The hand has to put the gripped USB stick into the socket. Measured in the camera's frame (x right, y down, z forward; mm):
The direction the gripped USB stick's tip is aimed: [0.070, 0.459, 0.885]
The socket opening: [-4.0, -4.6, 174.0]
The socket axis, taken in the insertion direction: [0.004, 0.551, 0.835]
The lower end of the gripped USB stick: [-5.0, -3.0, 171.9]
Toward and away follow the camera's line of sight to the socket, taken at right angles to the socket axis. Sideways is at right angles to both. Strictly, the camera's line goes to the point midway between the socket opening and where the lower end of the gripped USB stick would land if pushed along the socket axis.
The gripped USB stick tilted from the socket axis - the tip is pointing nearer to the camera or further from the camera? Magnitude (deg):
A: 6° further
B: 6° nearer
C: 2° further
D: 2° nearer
A
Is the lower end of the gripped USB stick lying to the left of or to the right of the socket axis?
left
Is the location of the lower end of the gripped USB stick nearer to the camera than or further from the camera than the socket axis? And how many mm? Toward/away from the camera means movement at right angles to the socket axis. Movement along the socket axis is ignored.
nearer, 2.3 mm
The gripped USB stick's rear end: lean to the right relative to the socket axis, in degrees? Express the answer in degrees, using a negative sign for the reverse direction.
-4
